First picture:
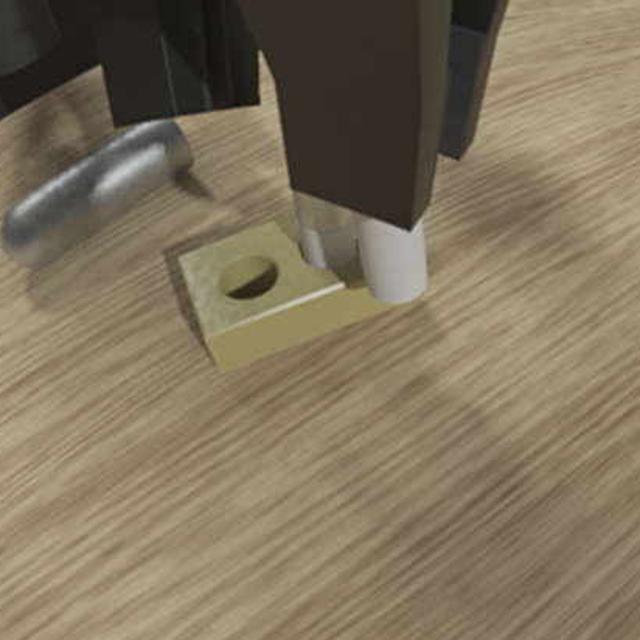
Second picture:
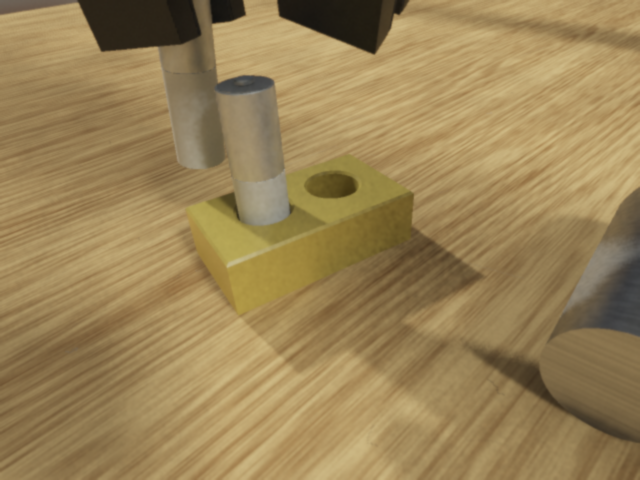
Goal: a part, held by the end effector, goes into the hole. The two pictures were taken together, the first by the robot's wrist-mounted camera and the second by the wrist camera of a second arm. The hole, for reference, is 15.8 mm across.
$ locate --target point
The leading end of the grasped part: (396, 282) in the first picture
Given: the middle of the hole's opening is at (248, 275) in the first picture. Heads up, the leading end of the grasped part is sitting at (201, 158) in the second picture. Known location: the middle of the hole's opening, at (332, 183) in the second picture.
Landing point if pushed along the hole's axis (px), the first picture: (397, 302)
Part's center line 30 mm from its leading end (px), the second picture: (187, 55)
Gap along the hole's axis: 7.5 mm
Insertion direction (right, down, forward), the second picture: [0.06, 0.80, 0.60]
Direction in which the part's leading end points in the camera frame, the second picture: [-0.03, 0.78, 0.62]
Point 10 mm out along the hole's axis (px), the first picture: (240, 249)
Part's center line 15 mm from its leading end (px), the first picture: (390, 235)
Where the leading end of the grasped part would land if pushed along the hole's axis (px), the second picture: (207, 180)
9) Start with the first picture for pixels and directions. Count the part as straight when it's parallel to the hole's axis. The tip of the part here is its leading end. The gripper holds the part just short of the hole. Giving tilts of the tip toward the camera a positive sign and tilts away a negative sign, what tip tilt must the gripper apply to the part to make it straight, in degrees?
-2.9°
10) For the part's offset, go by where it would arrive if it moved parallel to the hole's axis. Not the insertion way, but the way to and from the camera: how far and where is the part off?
17.5 mm too close to the camera
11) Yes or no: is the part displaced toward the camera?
Yes
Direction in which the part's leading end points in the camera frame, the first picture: [0.16, 0.45, 0.88]
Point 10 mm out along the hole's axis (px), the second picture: (331, 153)
